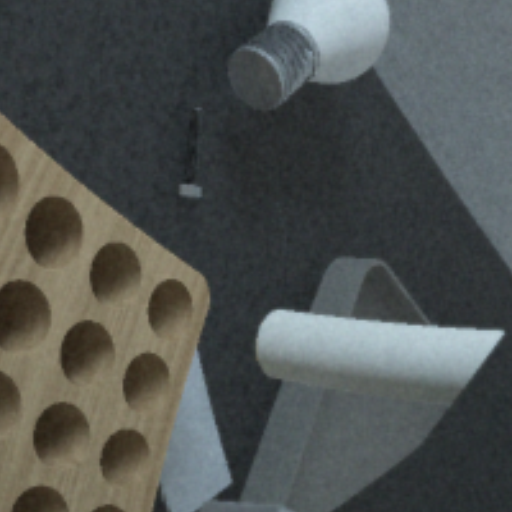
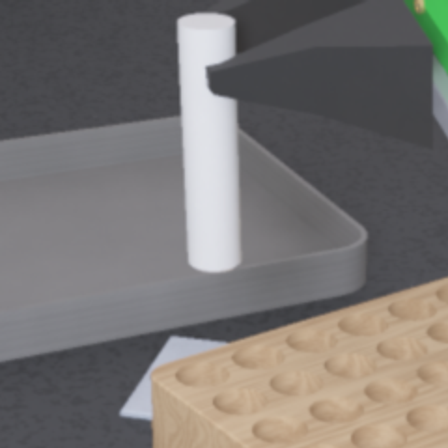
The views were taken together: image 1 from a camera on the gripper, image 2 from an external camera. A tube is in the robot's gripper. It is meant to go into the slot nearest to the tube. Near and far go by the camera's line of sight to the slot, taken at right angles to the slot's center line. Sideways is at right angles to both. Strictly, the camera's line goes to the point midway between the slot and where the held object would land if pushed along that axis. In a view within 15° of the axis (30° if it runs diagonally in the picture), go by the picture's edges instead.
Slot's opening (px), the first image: [170, 310]
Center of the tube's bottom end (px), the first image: [275, 343]
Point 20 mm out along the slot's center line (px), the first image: [222, 321]
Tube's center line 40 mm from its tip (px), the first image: [427, 364]
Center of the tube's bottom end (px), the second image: [215, 262]
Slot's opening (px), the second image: [202, 375]
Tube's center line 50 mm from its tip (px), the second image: [209, 113]
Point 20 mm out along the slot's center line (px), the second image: [201, 320]
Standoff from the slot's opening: 40.9 mm
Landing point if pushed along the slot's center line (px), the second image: [217, 375]
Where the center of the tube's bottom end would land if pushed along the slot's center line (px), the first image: [160, 319]
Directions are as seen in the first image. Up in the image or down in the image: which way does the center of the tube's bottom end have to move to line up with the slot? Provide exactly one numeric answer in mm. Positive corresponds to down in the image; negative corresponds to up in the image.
-3.2
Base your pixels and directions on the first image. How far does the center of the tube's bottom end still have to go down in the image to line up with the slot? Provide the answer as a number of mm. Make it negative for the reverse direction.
-3.2
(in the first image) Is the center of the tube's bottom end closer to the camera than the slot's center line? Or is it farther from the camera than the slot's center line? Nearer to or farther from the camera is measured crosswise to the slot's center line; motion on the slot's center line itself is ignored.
Closer
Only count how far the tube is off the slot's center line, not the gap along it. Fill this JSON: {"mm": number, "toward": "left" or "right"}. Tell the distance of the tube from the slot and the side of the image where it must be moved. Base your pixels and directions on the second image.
{"mm": 4.8, "toward": "left"}
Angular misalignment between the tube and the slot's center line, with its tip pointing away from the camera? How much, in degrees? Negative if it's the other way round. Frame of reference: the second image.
-1
